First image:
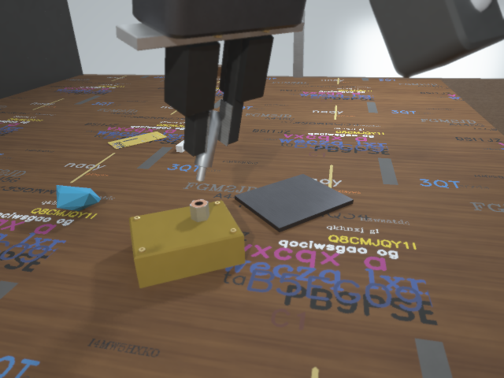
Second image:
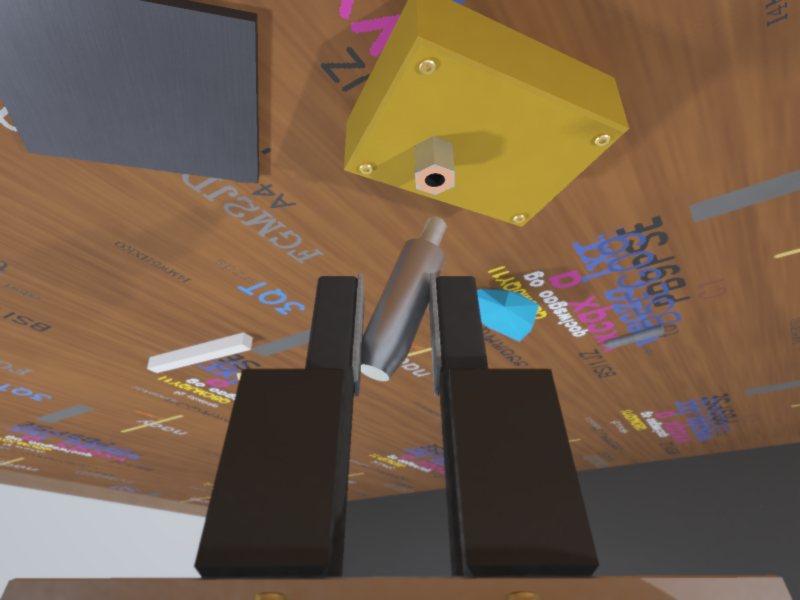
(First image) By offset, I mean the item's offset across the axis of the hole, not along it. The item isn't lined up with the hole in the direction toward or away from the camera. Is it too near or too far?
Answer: Too near

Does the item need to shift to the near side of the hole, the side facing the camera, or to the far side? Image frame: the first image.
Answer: far

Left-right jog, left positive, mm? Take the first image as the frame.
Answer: 1.9 mm

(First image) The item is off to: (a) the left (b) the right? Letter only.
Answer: b

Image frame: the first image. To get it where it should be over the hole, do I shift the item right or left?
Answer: left

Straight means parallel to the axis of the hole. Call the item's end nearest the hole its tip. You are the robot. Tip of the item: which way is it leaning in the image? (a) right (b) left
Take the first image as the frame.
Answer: b

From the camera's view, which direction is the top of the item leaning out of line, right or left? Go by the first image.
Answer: Right

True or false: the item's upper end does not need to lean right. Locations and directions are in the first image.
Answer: true

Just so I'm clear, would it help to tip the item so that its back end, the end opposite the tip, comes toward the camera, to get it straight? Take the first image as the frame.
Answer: Yes
